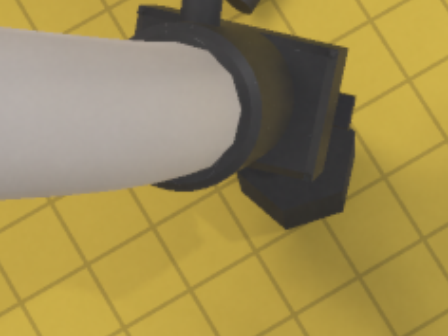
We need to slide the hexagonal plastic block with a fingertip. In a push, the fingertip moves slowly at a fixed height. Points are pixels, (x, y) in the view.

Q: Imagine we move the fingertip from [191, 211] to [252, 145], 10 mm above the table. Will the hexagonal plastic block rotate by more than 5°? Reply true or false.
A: true
